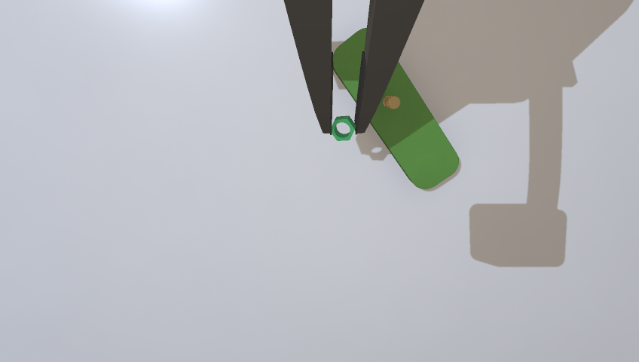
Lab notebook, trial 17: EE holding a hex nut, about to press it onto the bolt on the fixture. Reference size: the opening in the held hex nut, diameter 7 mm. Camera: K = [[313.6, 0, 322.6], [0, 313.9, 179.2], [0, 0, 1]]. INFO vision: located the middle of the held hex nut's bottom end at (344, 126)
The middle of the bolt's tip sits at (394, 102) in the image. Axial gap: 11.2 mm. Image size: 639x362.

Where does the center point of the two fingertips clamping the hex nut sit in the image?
(343, 127)

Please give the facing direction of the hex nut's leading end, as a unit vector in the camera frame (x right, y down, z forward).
[0.22, -0.46, 0.86]

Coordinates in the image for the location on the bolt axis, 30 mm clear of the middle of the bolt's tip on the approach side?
(411, 105)

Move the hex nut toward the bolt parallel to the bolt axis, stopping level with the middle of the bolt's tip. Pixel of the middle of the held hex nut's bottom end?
(342, 123)

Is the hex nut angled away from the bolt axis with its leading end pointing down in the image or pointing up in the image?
up

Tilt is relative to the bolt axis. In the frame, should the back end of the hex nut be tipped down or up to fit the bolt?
up

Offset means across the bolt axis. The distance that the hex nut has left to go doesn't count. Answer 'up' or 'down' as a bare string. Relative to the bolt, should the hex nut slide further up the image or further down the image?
up
